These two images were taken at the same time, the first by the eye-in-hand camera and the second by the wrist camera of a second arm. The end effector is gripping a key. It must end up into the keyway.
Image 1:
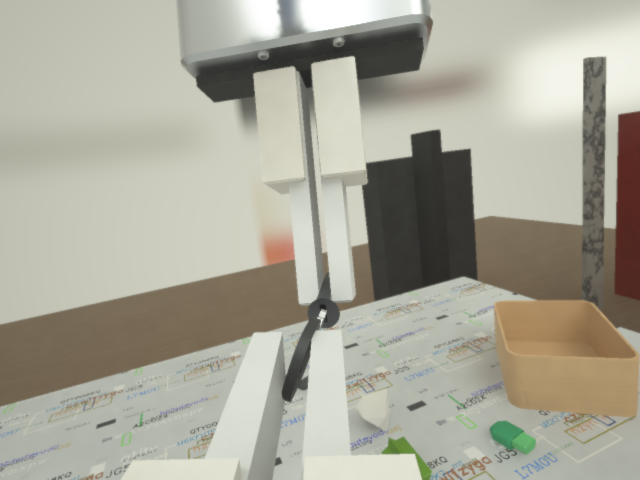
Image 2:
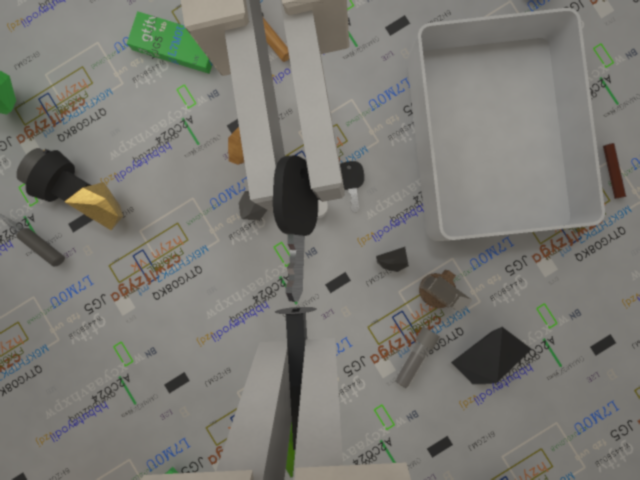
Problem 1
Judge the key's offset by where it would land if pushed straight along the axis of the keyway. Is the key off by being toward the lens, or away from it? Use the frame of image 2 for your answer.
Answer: Toward the lens, 0.8 mm.

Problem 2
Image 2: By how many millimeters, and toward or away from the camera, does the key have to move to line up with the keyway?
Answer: 0.8 mm away from the camera.

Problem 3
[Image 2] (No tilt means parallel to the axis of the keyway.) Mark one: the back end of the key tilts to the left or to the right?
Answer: right

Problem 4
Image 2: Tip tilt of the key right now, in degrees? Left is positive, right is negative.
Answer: +6°
